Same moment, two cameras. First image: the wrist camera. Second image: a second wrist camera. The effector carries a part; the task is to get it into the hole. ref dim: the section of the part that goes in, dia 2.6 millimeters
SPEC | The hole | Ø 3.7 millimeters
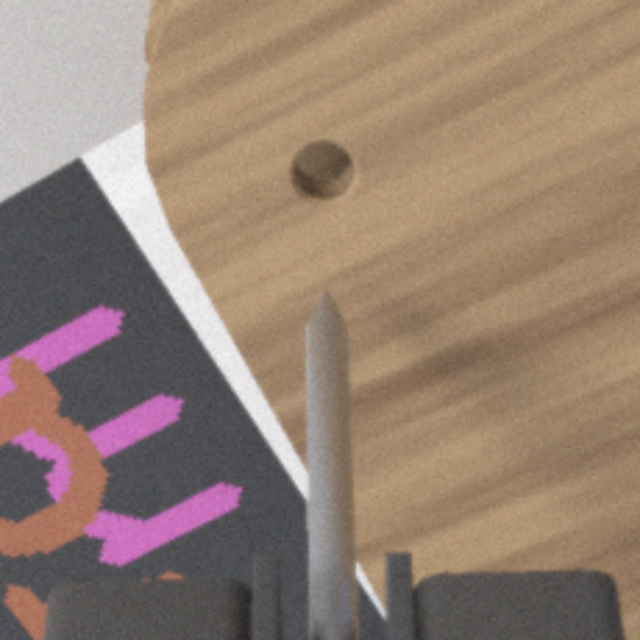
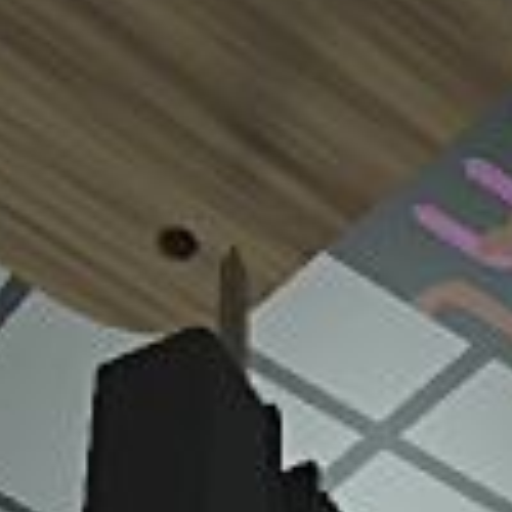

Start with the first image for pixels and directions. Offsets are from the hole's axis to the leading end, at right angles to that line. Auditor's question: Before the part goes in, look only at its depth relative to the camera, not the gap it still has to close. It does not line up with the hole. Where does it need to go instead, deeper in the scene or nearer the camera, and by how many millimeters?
Nearer the camera, 6.7 mm
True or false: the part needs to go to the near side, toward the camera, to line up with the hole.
True
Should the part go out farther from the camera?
No
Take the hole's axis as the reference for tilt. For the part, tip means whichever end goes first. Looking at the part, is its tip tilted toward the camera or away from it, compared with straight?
toward
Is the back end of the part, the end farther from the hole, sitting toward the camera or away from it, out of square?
Away from it
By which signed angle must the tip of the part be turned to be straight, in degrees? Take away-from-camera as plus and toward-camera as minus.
+11°
